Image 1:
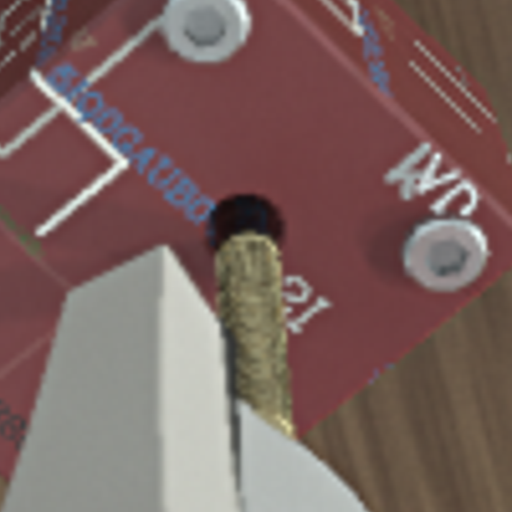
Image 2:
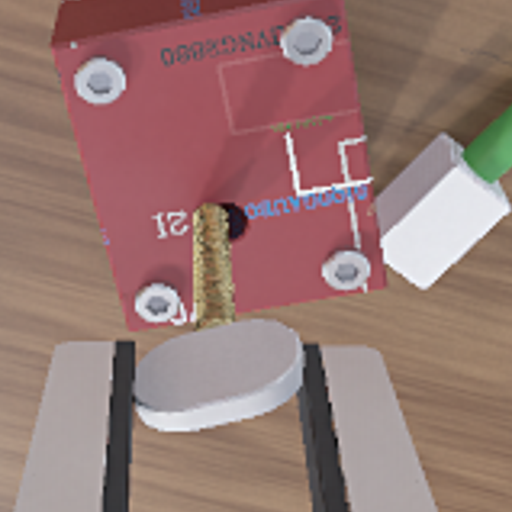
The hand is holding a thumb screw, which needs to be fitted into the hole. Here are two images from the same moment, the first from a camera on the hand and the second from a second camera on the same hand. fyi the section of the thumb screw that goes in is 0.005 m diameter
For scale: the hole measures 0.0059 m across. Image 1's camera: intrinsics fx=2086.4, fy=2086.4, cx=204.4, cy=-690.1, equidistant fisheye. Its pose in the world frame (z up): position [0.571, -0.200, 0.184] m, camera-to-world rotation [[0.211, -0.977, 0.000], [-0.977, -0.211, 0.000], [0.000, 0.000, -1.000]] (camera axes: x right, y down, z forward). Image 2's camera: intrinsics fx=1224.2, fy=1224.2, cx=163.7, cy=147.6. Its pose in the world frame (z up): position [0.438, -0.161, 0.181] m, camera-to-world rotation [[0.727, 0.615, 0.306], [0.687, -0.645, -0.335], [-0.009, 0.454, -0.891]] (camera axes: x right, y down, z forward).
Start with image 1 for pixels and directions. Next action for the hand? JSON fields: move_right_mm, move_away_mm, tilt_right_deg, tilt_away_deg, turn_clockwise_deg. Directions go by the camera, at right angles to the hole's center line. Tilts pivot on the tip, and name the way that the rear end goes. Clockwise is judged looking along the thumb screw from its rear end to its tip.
{"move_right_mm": -0.3, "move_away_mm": -2.6, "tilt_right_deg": 0, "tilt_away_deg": 0, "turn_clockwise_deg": 0}
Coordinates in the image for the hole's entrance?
[243, 229]
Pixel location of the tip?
[248, 259]
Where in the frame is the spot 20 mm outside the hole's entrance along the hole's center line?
[248, 350]
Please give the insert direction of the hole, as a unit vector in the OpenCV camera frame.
[0.00, 0.00, 1.00]
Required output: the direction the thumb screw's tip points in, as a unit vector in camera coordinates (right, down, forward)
[0.00, 0.00, 1.00]
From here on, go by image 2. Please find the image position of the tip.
[209, 217]
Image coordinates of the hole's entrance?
[227, 223]
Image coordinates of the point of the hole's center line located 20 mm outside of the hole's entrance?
[233, 305]
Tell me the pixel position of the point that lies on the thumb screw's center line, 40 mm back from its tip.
[218, 402]
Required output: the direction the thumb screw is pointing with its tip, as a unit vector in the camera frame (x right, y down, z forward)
[0.01, -0.45, 0.89]
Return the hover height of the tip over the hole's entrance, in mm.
0.2 mm
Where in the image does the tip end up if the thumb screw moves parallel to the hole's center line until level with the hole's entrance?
[209, 217]
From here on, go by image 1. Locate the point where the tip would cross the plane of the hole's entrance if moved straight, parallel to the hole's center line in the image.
[248, 259]
